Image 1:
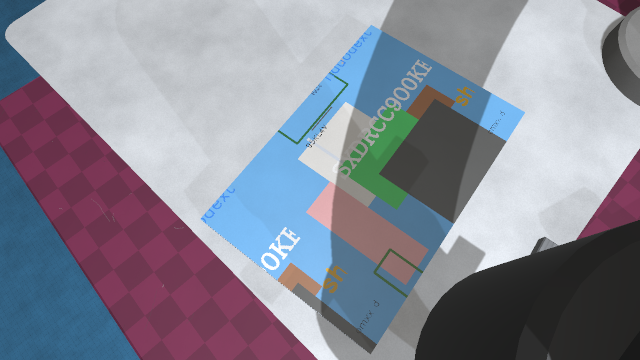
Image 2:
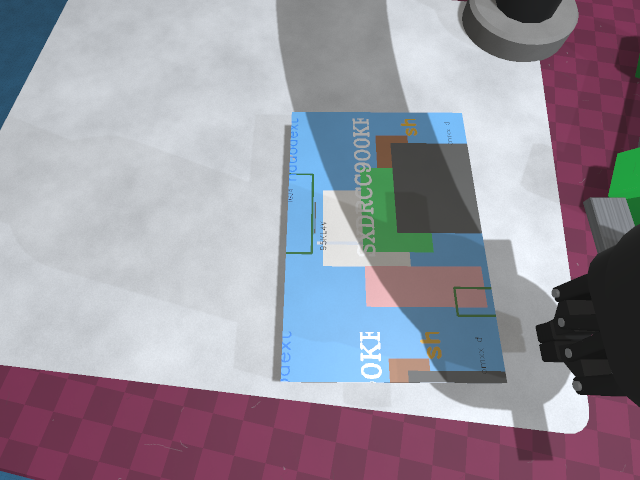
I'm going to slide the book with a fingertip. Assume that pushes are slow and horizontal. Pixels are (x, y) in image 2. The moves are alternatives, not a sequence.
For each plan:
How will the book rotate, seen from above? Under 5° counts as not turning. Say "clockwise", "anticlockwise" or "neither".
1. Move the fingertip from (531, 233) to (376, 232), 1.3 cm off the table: neither
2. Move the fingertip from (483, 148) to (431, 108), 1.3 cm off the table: anticlockwise
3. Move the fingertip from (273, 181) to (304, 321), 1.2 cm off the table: anticlockwise
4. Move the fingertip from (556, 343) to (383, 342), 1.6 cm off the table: clockwise
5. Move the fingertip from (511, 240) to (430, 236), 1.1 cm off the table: neither
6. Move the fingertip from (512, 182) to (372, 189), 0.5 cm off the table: anticlockwise
